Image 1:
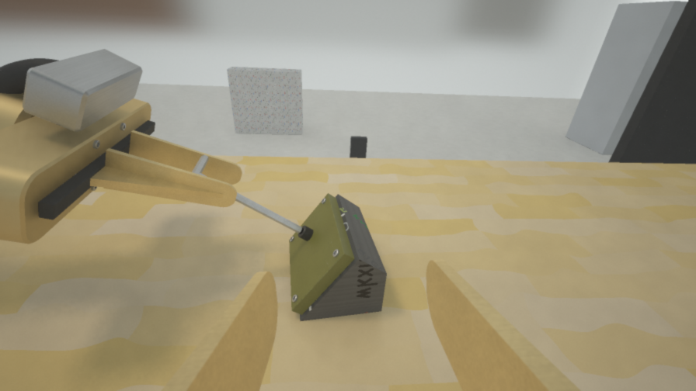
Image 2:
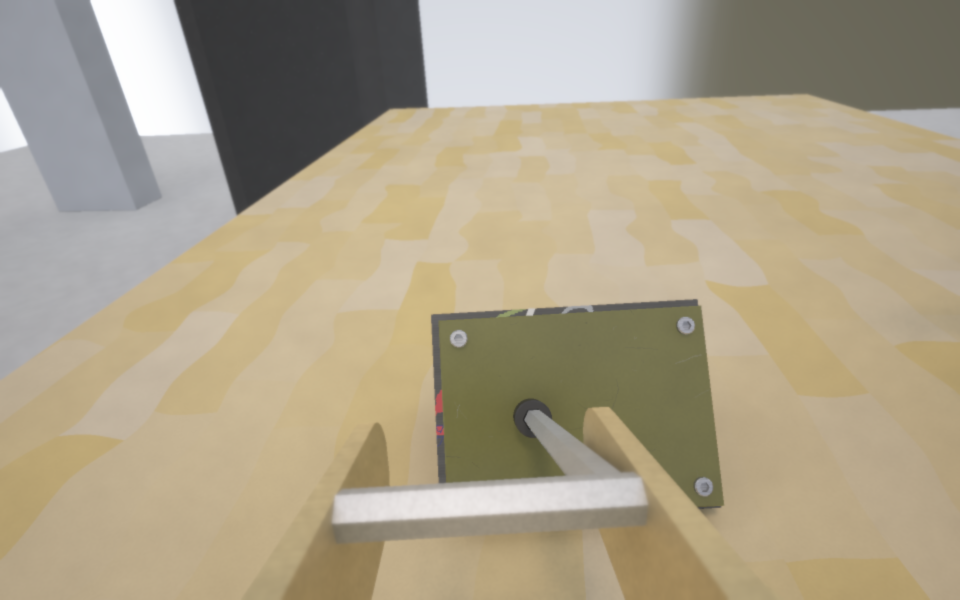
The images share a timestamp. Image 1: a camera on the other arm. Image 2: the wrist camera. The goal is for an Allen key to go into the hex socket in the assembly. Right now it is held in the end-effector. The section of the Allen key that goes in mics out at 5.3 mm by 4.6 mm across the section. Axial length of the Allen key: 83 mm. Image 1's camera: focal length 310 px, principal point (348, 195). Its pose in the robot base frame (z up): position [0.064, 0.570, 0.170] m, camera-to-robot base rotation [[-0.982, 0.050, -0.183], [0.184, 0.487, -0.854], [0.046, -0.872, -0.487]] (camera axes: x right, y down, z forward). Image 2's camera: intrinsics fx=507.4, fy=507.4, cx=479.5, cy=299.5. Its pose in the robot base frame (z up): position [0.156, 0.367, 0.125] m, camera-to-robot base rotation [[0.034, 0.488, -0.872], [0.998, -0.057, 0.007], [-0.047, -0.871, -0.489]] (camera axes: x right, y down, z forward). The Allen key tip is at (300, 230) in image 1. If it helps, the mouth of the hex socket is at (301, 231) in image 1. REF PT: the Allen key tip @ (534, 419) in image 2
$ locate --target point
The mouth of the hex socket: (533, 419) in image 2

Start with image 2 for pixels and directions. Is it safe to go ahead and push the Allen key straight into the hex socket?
Yes. It's lined up and straight, so guide it straight in.
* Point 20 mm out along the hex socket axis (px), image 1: (278, 218)
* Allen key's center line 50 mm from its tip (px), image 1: (238, 197)
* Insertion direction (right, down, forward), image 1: [0.76, 0.48, 0.44]
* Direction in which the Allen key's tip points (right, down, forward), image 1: [0.76, 0.48, 0.43]
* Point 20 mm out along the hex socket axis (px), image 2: (543, 428)
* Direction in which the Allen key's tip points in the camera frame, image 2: [0.01, 0.13, 0.99]
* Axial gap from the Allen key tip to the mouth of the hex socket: 1.1 mm
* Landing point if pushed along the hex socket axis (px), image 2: (533, 418)
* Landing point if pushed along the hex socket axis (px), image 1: (301, 230)
